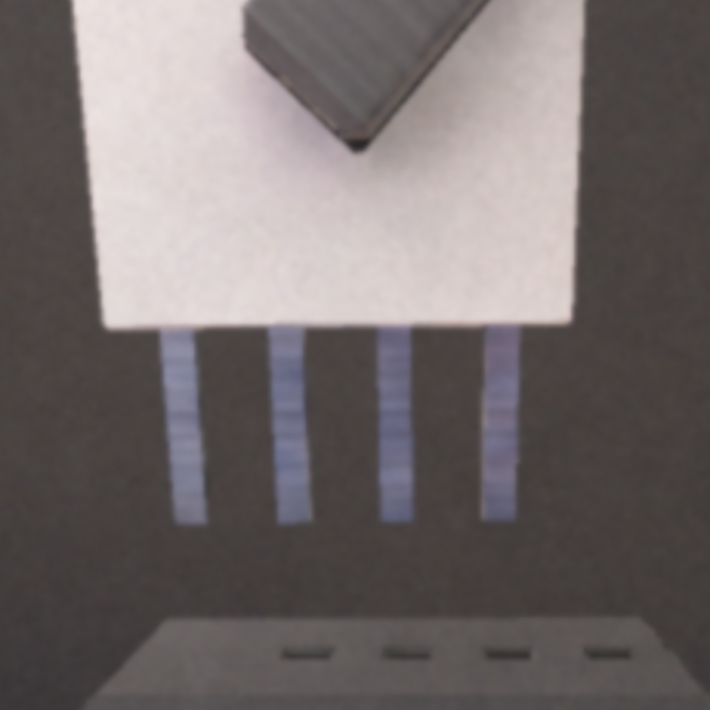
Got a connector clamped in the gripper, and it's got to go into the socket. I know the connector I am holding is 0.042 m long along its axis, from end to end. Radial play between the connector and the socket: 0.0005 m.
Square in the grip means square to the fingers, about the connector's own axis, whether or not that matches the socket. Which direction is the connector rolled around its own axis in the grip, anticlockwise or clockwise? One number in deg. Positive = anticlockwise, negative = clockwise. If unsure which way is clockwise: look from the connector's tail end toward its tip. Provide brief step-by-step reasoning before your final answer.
Across its tip, its midline runs from [177, 519] to [513, 516]
Square in the fingers, that would run from [178, 518] to [513, 517]
So it's rolled about 1° anticlockwise
Answer: 1
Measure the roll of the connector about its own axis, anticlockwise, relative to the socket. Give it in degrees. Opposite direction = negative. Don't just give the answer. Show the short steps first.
Across its tip, its midline runs from [177, 519] to [513, 516]
Matched to the socket, that would run from [178, 518] to [513, 517]
So it's rolled about 1° anticlockwise
Answer: 1
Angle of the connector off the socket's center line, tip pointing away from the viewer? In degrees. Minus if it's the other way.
8
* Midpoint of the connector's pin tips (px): [345, 517]
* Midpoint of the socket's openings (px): [459, 652]
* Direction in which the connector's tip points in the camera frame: [0.01, 0.93, 0.37]
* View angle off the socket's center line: 76°
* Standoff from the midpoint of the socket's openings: 10.5 mm
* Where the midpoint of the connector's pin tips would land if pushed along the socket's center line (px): [347, 648]
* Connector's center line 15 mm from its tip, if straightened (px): [342, 320]
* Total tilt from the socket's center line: 8°
